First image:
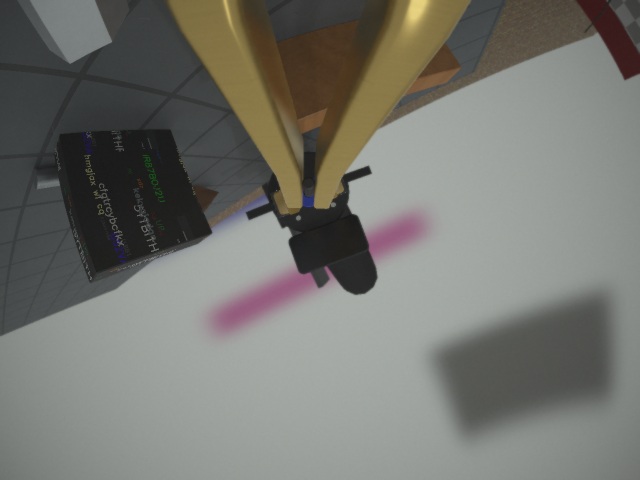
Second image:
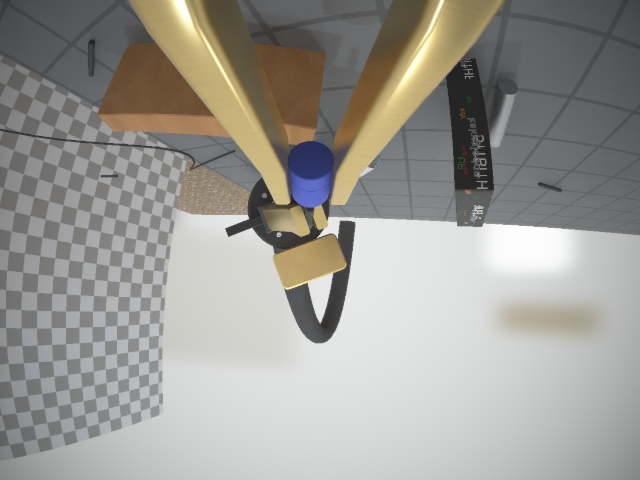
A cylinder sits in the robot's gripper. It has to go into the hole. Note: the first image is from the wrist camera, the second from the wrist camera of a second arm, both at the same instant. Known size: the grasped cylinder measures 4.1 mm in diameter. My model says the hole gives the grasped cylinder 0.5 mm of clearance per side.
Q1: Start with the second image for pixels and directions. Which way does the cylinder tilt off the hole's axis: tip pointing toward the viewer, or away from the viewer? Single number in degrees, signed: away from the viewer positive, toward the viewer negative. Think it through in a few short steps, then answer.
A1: Tip at (310, 208)
30 mm back along its center line: (308, 223)
If it were straight, that would be at (309, 227)
The difference has a component of 4.0 px away from the viewer
At about 1.72 px/mm, that's 4.0 / 1.72 = 2.3 mm
Its tail end leans asin(2.3 / 30) = 4° that way, so its tip points toward the viewer
=> -4
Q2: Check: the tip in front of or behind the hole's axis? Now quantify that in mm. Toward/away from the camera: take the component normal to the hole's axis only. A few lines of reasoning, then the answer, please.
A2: Tip at (310, 208), hole at (310, 190)
Gap along the axis ≈ 19.4 mm
Pushed straight in, it lands at (310, 190)
Its miss has a component of 0.5 px toward the viewer
Scale that way ≈ 2.29 px/mm
Offset = 0.5 / 2.29 = 0.2 mm
=> in front, 0.2 mm
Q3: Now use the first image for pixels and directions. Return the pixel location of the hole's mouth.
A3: (308, 192)
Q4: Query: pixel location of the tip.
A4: (309, 192)
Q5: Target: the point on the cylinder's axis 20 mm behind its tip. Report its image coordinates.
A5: (308, 188)
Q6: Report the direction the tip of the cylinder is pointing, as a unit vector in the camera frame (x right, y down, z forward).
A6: [-0.03, -0.08, 1.00]
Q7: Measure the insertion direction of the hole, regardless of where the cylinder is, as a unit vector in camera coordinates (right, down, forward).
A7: [-0.04, -0.16, 0.99]
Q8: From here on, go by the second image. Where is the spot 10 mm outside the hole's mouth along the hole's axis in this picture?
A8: (310, 199)
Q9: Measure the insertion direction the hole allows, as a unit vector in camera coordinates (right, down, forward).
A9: [0.04, -0.26, -0.97]
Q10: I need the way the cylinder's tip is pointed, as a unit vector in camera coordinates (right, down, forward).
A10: [0.06, -0.18, -0.98]
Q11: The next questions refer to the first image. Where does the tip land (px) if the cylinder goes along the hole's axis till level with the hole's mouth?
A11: (308, 192)
